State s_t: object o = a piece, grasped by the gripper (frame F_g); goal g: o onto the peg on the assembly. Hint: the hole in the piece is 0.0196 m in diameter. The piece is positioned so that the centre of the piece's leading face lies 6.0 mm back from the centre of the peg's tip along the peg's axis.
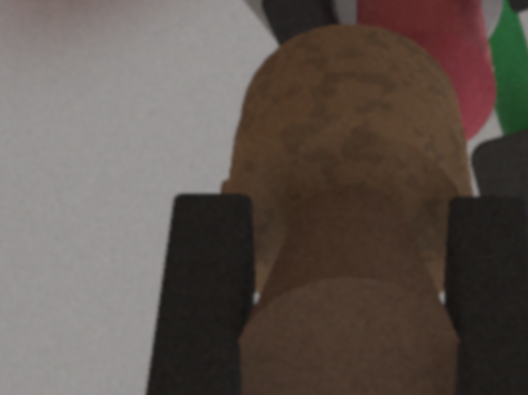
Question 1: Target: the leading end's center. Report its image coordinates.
[351, 122]

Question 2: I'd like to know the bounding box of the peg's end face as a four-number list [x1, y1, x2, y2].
[371, 50, 481, 148]

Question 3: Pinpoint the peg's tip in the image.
[426, 100]

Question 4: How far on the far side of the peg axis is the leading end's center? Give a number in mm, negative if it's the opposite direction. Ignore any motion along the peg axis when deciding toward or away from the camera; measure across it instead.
0

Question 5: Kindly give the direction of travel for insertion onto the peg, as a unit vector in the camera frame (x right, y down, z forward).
[-0.06, -0.50, 0.86]

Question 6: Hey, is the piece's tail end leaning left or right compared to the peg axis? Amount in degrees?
0 degrees

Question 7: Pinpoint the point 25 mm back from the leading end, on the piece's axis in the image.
[350, 228]

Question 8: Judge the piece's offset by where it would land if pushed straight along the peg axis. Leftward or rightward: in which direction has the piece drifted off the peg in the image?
Leftward

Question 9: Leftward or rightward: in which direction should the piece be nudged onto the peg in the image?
Rightward

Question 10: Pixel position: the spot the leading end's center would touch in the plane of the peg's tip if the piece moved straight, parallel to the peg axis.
[351, 100]

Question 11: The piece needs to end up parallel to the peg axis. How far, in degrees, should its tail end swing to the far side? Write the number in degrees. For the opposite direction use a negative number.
0

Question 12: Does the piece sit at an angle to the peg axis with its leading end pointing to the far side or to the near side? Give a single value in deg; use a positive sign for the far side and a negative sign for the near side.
0

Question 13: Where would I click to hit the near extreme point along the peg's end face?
[425, 50]

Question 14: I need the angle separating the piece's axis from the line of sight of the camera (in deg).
28

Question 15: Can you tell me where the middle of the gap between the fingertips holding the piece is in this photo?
[350, 242]

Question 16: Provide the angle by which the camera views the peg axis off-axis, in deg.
28
